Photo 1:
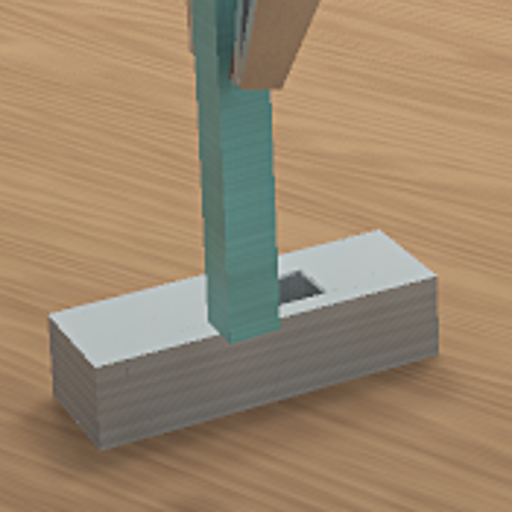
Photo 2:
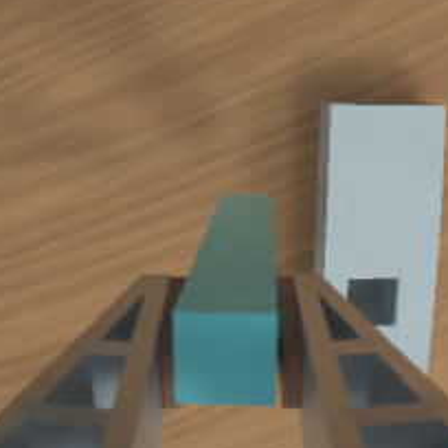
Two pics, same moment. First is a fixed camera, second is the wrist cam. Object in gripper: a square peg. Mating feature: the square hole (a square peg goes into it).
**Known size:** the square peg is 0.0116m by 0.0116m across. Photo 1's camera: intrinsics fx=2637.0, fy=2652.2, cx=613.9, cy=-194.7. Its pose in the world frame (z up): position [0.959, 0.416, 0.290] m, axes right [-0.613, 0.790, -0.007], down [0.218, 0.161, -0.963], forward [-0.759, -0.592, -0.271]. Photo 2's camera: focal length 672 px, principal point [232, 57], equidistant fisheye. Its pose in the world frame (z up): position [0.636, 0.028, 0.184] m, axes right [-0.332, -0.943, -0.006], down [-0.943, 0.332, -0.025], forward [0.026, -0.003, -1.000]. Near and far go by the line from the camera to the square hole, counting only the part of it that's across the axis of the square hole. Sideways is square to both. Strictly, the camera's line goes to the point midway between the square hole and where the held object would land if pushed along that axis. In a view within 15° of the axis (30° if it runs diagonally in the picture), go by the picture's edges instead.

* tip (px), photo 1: [244, 325]
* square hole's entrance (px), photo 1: [286, 288]
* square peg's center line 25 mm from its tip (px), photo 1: [239, 219]
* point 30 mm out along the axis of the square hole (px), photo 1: [281, 166]
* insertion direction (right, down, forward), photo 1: [0.01, 0.96, 0.27]
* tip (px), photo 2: [245, 219]
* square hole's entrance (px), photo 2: [372, 302]
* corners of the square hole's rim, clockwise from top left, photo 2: [348, 279], [398, 278], [394, 325], [345, 326]
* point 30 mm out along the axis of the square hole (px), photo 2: [398, 347]
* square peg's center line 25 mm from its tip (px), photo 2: [242, 244]
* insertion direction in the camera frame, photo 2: [0.01, 0.03, 1.00]
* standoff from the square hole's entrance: 11.5 mm
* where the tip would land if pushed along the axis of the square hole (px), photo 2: [245, 209]
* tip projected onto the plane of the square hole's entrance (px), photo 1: [246, 374]
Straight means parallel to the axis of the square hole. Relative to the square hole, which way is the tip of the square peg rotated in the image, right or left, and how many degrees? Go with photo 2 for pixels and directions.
Right, 2 degrees
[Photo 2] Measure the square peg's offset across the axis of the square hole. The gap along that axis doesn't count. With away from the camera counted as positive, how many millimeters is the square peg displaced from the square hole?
-35.9 mm
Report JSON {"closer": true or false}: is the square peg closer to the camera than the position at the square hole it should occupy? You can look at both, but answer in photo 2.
{"closer": true}
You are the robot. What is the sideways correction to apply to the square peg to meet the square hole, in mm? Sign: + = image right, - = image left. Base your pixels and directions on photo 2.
+20.9 mm
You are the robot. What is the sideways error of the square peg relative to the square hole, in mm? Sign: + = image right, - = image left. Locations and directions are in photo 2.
-20.9 mm
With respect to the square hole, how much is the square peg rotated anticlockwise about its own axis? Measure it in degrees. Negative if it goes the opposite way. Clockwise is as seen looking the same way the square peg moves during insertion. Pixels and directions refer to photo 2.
+1
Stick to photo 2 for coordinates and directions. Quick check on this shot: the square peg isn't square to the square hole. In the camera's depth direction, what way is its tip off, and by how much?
Away from the camera, 2°
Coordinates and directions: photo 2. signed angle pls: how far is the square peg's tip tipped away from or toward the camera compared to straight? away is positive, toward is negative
+2°
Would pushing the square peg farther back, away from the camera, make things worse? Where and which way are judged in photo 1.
No
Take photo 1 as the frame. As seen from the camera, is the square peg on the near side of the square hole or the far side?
near
